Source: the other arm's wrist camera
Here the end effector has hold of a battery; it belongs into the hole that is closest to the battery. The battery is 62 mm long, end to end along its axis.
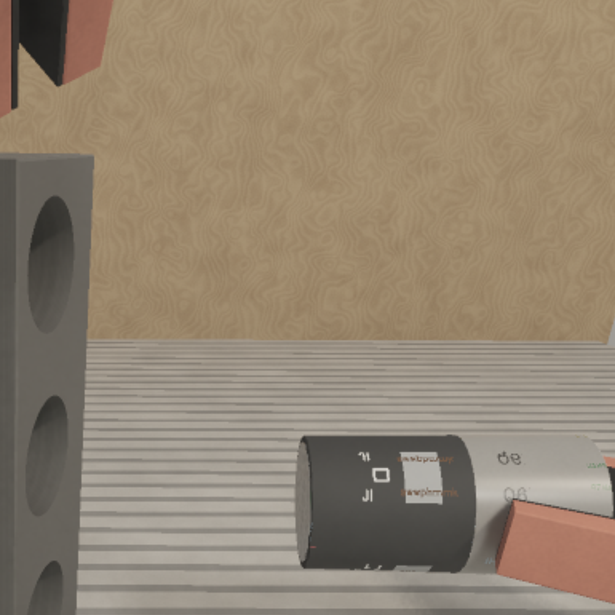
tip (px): (301, 501)
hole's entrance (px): (48, 456)
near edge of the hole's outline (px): (27, 452)
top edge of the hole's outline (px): (57, 395)
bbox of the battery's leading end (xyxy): [294, 435, 310, 568]
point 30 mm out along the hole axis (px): (154, 472)

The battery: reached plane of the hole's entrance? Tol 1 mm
no
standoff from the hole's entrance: 67.3 mm
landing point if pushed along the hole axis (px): (47, 461)

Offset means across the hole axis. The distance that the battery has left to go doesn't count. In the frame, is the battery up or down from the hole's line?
It's down from the line in the frame.

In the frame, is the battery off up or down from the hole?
down

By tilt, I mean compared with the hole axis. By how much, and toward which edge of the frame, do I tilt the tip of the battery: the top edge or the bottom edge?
9° toward the top edge

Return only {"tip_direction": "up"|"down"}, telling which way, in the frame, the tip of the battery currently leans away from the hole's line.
{"tip_direction": "down"}

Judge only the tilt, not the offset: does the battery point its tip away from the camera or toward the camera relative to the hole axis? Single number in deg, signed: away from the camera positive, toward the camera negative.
-8

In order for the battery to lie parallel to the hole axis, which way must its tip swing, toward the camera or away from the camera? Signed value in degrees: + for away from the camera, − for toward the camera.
8
